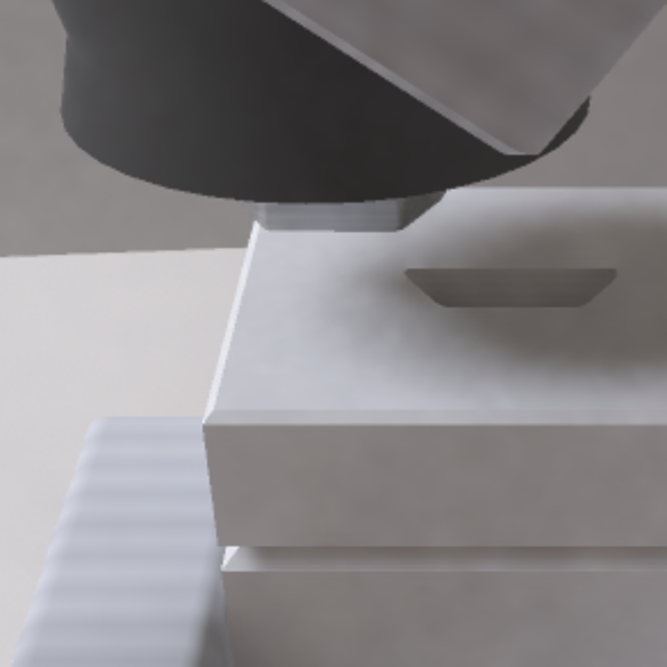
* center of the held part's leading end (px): [336, 213]
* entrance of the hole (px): [512, 287]
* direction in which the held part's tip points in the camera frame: [0.00, 0.82, 0.58]
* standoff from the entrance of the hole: 3.7 mm
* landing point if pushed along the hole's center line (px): [341, 288]
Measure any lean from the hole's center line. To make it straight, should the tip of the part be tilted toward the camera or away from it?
The tip should be tilted 4° toward the camera.
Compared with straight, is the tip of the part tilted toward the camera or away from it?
The tip is tilted 4° away from the camera.
